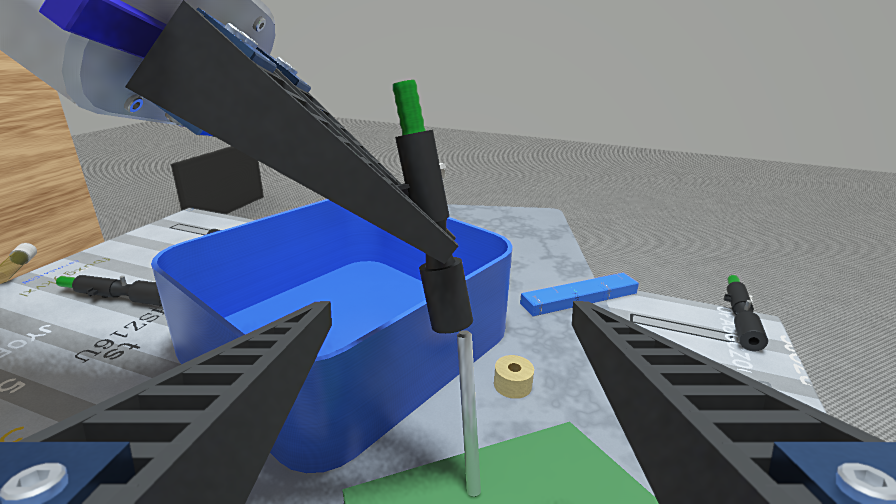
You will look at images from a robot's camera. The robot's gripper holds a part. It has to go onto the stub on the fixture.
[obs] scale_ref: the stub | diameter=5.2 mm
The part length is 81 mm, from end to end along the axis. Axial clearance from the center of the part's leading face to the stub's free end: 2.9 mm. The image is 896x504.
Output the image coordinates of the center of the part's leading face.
(452, 324)

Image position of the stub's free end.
(464, 332)

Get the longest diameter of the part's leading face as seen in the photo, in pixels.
42 px

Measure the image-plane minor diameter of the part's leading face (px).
17 px

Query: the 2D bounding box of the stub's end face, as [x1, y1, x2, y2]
[459, 330, 469, 334]

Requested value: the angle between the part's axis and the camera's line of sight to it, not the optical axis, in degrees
67°

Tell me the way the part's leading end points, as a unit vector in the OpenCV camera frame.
[0.19, 0.96, 0.23]

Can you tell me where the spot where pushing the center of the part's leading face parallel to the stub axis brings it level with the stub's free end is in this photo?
(453, 332)

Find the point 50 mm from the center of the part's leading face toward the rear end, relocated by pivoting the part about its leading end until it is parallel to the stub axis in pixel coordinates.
(442, 178)

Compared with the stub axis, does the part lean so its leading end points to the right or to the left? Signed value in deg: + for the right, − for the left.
7

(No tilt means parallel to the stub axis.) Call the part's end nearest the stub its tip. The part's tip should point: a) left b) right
a

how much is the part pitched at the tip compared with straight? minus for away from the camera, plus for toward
-2°

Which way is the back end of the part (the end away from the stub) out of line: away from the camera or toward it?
Toward it
